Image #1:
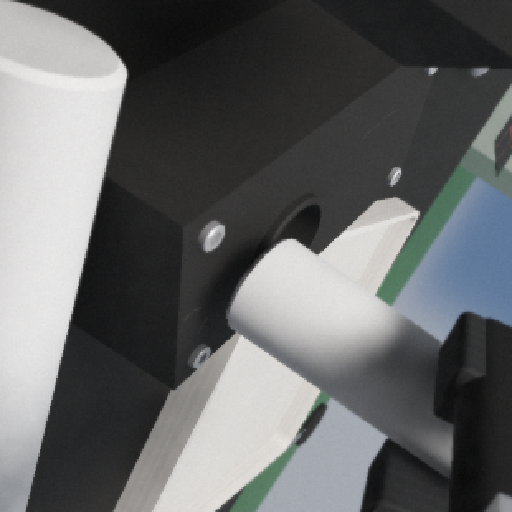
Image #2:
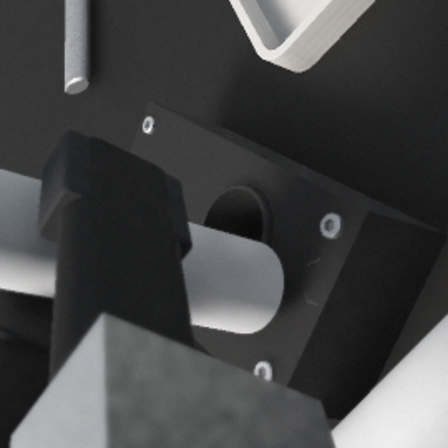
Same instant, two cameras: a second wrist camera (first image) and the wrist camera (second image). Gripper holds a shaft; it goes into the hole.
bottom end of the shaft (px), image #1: [259, 281]
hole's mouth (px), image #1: [291, 247]
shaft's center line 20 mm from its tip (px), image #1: [357, 348]
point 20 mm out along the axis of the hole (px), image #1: [380, 305]
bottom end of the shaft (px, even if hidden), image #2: [251, 287]
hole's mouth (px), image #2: [230, 231]
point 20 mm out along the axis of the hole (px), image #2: [157, 214]
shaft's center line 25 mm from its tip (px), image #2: [153, 264]
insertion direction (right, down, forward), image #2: [0.84, 0.21, 0.50]
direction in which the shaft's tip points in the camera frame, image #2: [0.82, 0.24, 0.52]
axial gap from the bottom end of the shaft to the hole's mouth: 3 mm
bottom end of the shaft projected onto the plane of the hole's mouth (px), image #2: [263, 290]
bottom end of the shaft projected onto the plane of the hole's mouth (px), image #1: [243, 270]

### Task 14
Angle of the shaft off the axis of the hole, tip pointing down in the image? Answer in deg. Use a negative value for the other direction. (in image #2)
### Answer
2

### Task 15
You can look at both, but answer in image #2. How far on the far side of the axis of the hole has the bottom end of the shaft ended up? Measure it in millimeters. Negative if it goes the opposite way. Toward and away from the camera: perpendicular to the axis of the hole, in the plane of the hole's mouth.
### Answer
-13

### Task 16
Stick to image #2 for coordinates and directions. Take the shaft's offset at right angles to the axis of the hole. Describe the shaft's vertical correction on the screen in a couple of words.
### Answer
Move it up

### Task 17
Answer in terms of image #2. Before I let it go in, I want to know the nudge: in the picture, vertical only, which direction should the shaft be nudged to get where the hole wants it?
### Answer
Up

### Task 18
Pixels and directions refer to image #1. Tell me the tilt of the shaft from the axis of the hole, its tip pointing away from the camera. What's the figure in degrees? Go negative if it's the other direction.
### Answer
-1
